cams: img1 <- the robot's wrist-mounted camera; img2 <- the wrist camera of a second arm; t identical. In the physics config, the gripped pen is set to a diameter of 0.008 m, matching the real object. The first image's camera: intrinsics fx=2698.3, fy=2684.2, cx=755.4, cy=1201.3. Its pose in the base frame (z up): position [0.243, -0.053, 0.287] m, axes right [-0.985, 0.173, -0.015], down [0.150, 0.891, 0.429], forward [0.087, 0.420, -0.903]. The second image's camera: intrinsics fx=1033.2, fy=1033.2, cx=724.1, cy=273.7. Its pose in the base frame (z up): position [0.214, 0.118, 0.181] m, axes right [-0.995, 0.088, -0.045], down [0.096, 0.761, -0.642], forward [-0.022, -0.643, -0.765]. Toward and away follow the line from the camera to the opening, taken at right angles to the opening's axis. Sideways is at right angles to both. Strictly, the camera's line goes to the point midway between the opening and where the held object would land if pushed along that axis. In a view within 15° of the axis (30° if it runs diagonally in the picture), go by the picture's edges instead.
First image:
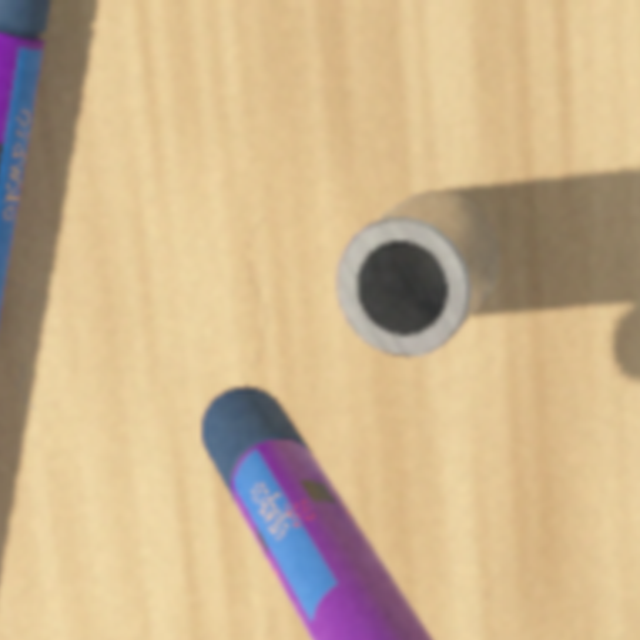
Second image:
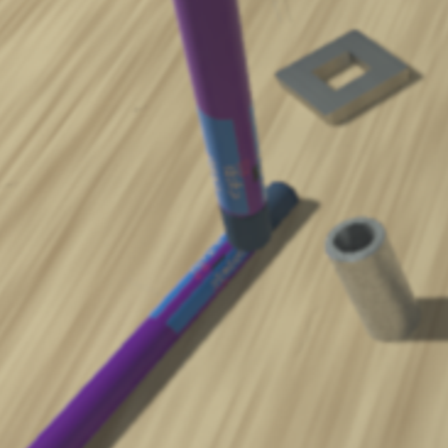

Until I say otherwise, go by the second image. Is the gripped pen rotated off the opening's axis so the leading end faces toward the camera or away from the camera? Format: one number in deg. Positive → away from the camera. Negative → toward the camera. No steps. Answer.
22
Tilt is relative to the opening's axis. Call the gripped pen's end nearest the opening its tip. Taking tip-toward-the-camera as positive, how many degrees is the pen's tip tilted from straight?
-22 degrees
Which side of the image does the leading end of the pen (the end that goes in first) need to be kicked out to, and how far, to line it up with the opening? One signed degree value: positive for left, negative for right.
-10°
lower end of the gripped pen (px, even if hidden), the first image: [242, 426]
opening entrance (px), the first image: [402, 288]
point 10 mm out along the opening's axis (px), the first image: [387, 302]
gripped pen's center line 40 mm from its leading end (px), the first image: [347, 599]
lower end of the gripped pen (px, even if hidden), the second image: [249, 235]
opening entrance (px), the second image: [354, 237]
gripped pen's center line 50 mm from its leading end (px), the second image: [220, 79]
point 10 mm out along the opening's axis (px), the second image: [338, 203]
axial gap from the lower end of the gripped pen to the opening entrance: 12 mm
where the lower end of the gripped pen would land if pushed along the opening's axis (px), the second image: [272, 274]
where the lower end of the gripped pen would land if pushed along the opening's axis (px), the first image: [265, 405]
